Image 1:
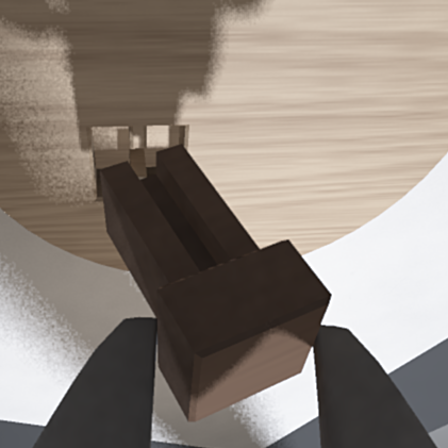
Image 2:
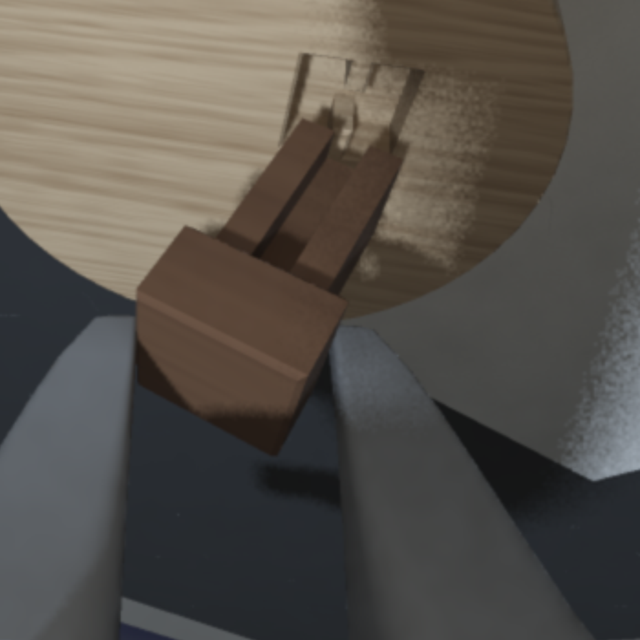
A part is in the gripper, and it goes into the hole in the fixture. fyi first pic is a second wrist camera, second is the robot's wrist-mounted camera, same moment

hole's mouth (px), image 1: (139, 165)
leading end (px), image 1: (142, 189)
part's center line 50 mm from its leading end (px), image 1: (248, 351)
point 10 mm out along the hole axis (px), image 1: (141, 193)
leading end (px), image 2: (339, 177)
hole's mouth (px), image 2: (348, 113)
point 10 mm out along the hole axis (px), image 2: (347, 147)
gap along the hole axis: 13.5 mm
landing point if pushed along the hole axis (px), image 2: (342, 130)
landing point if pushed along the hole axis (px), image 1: (139, 151)
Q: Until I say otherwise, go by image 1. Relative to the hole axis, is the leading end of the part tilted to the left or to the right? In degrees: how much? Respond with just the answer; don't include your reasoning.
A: left, 21°
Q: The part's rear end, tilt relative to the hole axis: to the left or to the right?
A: right
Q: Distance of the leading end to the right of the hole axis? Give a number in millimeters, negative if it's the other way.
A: 0.4
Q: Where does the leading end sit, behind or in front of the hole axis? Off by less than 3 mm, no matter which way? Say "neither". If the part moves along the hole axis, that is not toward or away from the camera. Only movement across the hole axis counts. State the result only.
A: in front
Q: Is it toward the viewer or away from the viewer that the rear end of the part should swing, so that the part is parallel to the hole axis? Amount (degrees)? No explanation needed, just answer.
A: toward, 1°
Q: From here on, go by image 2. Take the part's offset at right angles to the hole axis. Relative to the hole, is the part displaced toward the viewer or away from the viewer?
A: Away from the viewer
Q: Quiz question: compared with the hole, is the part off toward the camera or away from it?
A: Away from it
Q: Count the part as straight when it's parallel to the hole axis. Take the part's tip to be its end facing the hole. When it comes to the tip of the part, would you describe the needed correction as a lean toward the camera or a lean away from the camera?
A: Toward
